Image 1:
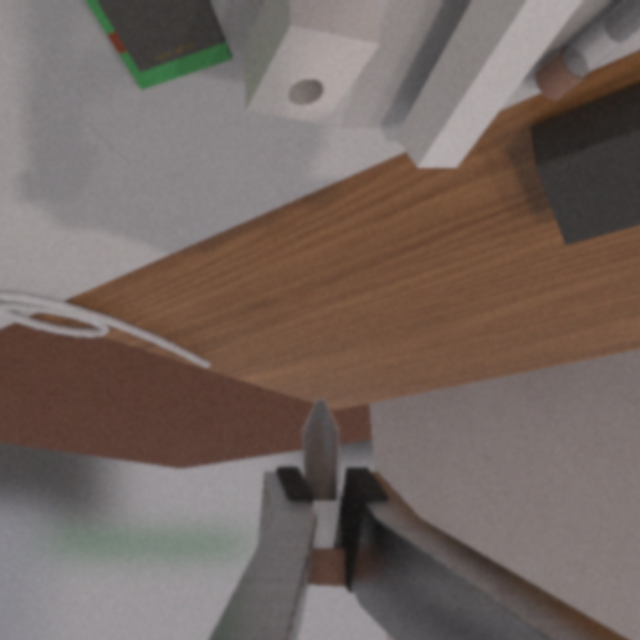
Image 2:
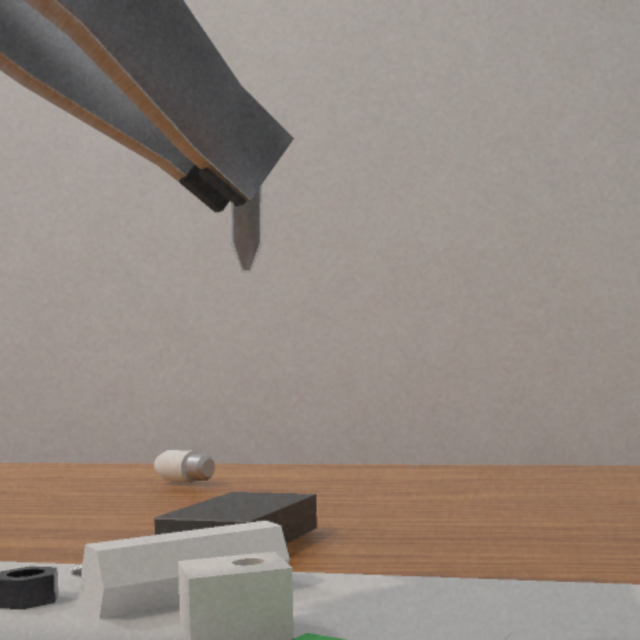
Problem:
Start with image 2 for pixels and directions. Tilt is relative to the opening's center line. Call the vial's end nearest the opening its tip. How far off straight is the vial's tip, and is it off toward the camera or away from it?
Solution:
2°, away from the camera

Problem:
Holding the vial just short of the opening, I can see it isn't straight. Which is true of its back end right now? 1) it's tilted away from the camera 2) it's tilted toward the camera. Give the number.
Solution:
2

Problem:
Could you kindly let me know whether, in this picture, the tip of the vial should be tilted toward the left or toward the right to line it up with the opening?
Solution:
The tip should be tilted toward the right.

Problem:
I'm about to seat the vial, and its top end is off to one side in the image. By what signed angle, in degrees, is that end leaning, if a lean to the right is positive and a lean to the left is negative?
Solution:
2°

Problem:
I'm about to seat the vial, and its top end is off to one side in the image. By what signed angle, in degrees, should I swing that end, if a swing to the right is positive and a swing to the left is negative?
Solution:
-2°

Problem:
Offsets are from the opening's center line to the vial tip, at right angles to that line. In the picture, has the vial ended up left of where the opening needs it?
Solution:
No

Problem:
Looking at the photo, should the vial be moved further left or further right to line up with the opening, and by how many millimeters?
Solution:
Further left, 2 mm

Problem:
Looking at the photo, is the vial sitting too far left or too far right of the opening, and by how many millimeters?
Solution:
Too far right, 2 mm
